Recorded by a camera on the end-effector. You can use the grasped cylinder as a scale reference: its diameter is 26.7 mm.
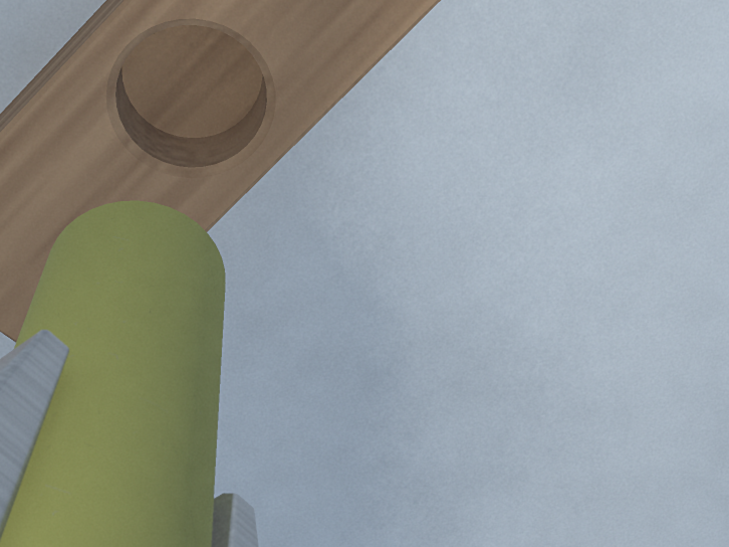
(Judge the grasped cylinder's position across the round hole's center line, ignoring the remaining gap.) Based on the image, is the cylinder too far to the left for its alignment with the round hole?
Yes
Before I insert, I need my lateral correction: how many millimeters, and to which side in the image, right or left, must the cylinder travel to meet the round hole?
6.9 mm, right
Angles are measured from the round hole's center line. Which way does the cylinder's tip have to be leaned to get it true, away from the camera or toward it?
Away
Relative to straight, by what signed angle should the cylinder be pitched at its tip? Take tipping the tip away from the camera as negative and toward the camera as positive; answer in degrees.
-2°
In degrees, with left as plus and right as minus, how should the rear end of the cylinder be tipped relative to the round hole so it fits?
-2°
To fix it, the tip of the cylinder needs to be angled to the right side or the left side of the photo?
It needs to be angled to the left side.
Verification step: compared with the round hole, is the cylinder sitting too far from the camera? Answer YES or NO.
YES
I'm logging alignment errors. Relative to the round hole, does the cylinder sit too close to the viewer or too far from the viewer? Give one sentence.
It sits too far from the viewer.
